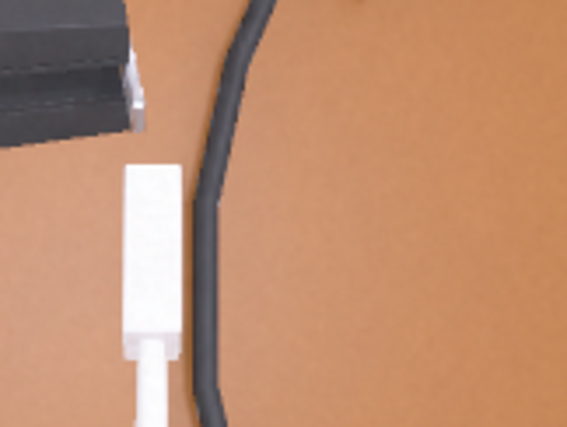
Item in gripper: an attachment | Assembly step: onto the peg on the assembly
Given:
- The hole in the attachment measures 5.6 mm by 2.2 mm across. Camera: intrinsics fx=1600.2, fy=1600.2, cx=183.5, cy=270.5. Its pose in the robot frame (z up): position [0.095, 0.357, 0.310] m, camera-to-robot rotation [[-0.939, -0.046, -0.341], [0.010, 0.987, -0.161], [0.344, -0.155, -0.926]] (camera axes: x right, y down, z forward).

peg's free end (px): [139, 120]
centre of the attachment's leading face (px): [152, 181]
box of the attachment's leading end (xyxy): [124, 162, 180, 199]
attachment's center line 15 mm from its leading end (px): [151, 301]
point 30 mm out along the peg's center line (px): [181, 318]
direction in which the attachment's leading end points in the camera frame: [0.00, -0.92, 0.38]
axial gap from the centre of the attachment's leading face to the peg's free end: 11.7 mm
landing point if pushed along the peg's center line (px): [136, 108]
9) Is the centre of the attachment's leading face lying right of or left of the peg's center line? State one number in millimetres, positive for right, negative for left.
0.0
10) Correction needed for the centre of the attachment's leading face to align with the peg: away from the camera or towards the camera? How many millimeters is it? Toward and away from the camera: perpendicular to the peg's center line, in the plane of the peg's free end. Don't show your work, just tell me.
2.2 mm away
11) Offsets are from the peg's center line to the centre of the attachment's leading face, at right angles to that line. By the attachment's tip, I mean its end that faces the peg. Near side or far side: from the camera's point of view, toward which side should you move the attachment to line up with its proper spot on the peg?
Far side
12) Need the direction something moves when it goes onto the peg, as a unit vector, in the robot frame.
[0.00, -0.87, -0.49]
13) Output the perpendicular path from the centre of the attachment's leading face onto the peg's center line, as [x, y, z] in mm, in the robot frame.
[-0.9, 1.0, -1.7]
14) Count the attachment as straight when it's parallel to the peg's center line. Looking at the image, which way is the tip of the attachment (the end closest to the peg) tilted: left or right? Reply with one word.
right
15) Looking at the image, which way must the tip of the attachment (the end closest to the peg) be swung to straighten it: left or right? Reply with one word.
left
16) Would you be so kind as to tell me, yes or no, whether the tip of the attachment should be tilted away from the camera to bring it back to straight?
Yes
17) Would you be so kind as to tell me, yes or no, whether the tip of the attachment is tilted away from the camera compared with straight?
No
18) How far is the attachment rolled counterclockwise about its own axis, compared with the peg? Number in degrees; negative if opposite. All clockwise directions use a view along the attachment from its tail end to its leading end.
0.0
